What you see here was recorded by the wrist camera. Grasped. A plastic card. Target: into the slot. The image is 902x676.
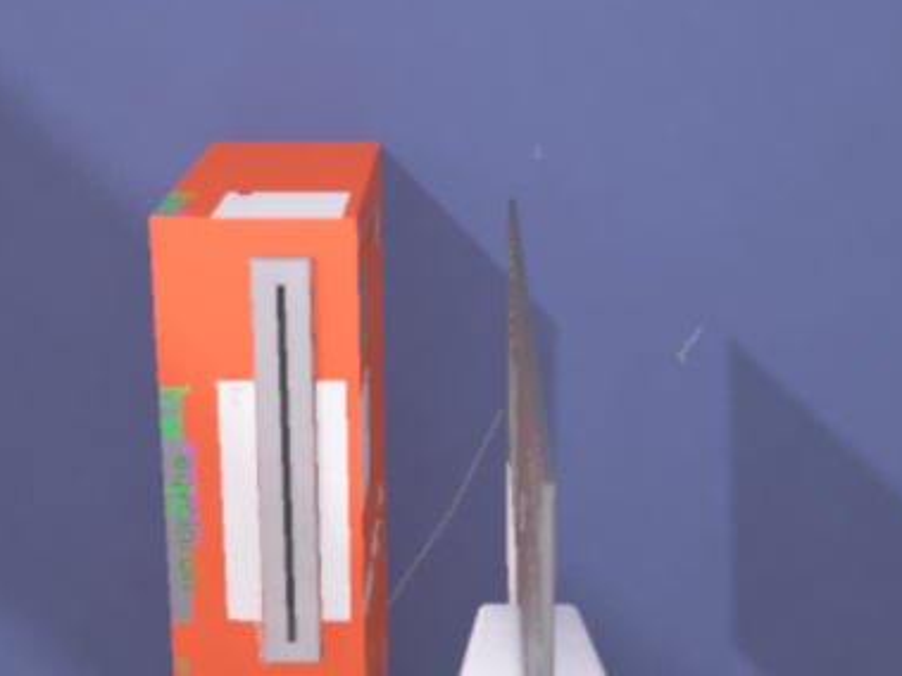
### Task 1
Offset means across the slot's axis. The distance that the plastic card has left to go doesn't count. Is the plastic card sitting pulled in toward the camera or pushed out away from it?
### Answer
Pulled in toward the camera, 19.5 mm.
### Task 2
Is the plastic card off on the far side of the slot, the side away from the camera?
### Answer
No
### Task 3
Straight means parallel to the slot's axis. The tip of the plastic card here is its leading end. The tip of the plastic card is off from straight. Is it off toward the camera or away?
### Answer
away
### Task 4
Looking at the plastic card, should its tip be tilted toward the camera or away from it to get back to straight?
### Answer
toward
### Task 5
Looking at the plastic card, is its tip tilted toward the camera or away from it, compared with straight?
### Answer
away
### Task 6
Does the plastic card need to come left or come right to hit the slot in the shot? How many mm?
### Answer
Left, 28.6 mm
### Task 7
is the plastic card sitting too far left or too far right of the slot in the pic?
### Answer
too far right
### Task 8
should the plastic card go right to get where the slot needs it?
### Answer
no
